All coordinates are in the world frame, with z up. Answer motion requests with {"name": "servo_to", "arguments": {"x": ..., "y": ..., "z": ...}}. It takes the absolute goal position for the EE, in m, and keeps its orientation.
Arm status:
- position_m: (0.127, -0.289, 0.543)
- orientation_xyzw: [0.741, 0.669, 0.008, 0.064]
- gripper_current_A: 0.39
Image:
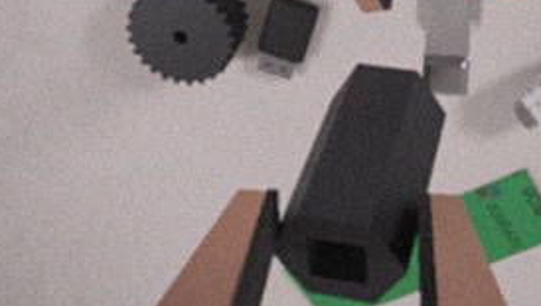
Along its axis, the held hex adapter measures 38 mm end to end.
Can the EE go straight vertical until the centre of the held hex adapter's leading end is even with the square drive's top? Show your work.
Now at (0.127, -0.289, 0.543)
Move by (0.000, 0.000, -0.011)
x: 0.127 + 0.000 = 0.127
y: -0.289 + 0.000 = -0.289
z: 0.543 - 0.011 = 0.532
Final answer: {"name": "servo_to", "arguments": {"x": 0.127, "y": -0.289, "z": 0.532}}

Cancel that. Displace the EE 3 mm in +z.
{"name": "servo_to", "arguments": {"x": 0.127, "y": -0.289, "z": 0.546}}
